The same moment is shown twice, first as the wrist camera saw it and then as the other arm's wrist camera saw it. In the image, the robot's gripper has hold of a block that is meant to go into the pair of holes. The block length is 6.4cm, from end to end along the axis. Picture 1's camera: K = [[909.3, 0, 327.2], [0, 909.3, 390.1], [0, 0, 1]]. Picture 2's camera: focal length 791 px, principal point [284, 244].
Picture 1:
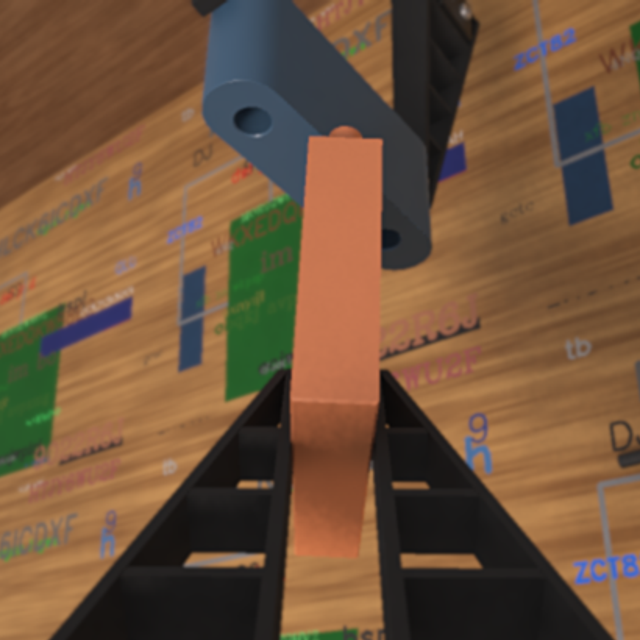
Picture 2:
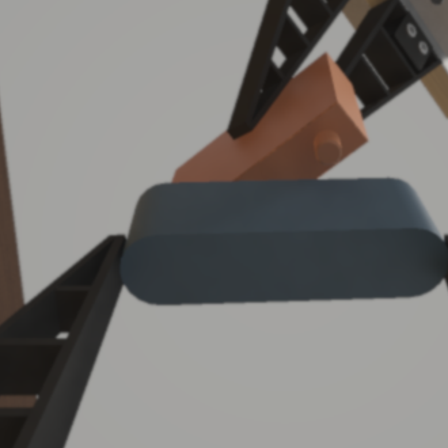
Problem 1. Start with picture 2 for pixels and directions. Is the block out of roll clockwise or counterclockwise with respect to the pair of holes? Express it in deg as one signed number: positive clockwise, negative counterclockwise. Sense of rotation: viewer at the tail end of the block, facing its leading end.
39
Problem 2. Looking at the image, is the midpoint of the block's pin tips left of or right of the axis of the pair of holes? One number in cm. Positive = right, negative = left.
-0.65
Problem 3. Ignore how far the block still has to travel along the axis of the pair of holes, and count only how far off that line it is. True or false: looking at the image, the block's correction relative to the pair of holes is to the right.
True
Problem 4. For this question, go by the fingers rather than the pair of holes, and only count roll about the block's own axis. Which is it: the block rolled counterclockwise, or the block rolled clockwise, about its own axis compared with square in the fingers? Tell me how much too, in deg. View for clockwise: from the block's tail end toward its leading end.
1° clockwise
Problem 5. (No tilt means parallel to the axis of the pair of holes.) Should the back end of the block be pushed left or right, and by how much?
Left, 4°
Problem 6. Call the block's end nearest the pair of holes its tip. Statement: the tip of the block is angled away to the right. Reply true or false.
false
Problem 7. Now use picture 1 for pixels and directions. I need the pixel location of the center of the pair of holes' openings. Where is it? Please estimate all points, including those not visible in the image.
[324, 186]
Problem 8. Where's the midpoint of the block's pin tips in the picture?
[341, 218]
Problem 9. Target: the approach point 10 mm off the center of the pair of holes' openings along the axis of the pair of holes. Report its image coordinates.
[324, 223]
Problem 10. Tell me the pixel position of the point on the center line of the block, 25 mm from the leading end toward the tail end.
[337, 313]
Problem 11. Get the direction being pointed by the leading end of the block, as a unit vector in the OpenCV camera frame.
[0.04, -0.85, 0.53]
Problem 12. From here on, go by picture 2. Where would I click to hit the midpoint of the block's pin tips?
[255, 207]
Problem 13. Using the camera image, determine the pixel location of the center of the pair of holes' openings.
[282, 212]
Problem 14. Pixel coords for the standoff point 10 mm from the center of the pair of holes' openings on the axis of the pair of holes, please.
[280, 196]
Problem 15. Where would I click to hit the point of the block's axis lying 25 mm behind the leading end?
[258, 171]
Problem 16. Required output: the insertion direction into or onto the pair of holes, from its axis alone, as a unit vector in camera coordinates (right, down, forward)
[0.06, 0.43, -0.90]
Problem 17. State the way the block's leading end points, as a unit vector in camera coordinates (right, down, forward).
[0.00, 0.44, -0.90]
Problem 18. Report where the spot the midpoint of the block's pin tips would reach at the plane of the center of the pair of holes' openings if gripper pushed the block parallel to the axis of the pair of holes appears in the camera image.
[255, 214]
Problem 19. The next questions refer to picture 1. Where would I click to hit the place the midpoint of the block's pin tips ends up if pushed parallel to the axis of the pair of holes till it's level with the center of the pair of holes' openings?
[341, 203]
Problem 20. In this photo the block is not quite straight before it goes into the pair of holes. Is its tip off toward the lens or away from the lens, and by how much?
Away from the lens, 3°
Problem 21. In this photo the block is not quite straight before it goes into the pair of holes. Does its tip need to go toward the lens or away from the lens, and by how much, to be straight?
Toward the lens, 3°
